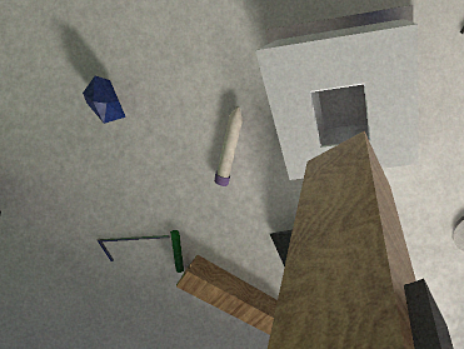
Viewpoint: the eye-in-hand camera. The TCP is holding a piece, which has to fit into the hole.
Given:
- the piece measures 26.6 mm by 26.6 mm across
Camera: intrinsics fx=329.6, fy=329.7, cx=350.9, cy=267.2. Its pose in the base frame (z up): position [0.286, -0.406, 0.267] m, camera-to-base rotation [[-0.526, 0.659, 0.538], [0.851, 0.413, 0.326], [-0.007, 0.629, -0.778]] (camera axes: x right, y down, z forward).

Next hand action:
Twist the piece 20° clockwise, as seen from its rear end. Move the piece 6.2 mm left and 5.3 mm towards the camera. Then slide it straight in.

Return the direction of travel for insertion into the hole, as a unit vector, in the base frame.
[0.00, 0.00, -1.00]

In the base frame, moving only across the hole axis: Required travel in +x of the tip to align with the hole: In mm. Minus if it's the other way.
-1.9

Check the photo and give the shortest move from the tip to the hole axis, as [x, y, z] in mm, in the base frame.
[-1.9, -7.9, 0.0]
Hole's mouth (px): [341, 117]
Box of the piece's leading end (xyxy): [310, 133, 387, 207]
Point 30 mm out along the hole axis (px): [339, 133]
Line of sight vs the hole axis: 15°
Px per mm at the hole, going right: 1.7
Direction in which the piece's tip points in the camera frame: [-0.03, -0.62, 0.78]
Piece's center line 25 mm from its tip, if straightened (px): [349, 200]
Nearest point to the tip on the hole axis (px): [336, 159]
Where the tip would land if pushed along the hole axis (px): [351, 127]
